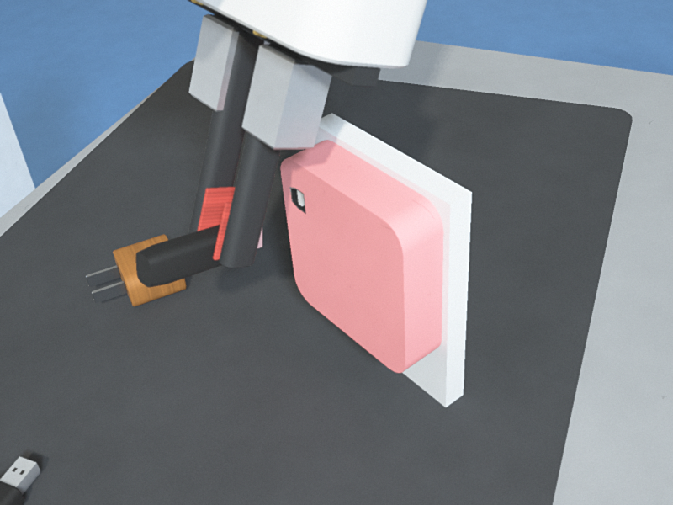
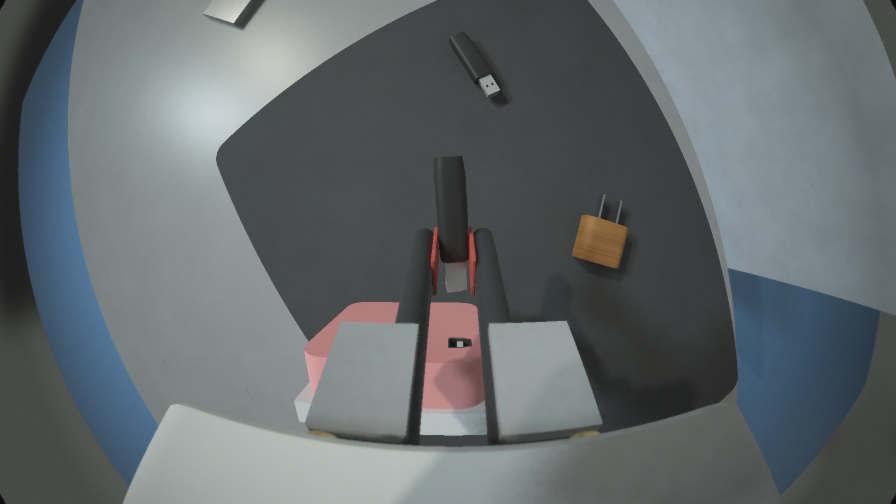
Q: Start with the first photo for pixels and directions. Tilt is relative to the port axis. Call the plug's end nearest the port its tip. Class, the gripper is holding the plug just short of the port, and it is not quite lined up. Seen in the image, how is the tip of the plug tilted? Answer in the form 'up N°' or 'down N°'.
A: down 8°
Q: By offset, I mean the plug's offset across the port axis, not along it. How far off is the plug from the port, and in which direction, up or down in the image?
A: 4 mm down
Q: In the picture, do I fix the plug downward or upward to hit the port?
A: Fix it upward in the picture.
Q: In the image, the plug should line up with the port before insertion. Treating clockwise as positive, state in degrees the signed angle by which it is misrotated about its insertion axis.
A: -5°
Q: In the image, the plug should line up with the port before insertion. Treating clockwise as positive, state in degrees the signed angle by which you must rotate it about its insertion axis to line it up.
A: +5°
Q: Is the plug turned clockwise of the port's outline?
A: No.
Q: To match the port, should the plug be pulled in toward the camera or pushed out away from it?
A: Pulled in
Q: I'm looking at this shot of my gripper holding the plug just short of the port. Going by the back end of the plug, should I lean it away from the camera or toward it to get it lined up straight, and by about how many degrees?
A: Away from the camera, 11°
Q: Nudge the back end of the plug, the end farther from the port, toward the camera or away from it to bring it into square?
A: Away from it
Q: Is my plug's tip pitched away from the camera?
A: Yes.
